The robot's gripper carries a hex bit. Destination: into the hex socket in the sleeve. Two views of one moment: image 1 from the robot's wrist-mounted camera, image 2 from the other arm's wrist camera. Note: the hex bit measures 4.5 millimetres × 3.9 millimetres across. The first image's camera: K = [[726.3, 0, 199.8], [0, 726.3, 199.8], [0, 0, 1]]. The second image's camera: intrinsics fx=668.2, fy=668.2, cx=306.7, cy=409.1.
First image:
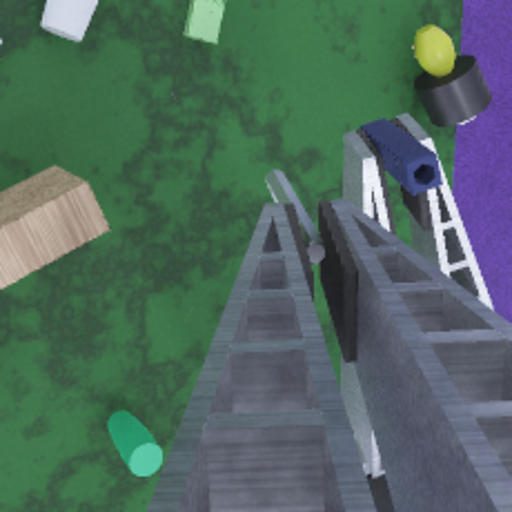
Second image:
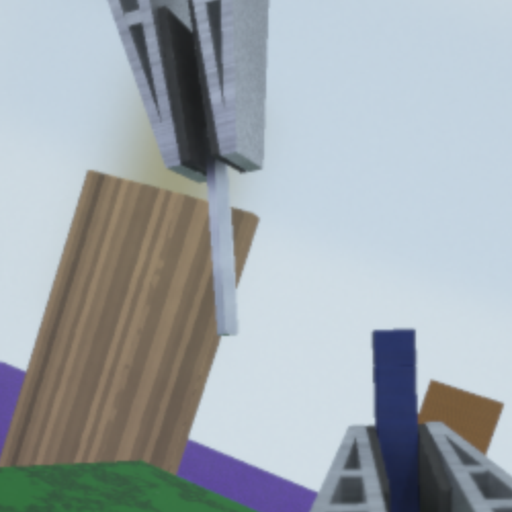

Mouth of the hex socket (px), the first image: (424, 174)
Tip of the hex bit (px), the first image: (274, 178)
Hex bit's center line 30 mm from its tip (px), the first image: (303, 231)
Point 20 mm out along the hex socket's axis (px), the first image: (462, 204)
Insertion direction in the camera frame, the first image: [-0.08, -0.32, 0.94]
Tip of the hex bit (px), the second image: (228, 335)
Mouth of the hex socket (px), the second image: (393, 329)
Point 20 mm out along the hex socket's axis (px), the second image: (390, 216)
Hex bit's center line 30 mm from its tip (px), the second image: (217, 179)
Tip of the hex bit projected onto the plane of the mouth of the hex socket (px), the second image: (228, 336)
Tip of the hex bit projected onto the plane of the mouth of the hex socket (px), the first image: (274, 177)
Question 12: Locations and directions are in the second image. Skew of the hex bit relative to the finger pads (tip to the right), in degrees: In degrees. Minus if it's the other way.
-5
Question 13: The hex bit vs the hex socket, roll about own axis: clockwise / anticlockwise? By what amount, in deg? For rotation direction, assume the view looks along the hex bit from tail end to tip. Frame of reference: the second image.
Hard to tell from this view: somewhere between 13° clockwise and 15° anticlockwise. A closer look or another angle would help.
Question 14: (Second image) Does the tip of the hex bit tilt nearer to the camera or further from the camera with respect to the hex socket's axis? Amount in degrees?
Further, 1°
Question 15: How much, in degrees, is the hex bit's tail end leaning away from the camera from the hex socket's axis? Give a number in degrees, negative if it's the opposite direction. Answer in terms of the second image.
-1
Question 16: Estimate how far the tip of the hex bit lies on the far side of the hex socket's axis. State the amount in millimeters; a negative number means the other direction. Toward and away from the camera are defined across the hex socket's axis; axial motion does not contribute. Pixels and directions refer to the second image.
11
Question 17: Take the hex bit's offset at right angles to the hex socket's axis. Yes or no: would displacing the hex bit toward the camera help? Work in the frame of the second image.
Yes
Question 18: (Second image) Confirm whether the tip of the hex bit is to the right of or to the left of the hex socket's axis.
Left
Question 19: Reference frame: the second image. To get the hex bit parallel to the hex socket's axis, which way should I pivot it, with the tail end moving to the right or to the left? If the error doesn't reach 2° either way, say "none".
none
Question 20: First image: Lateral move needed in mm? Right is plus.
33 mm
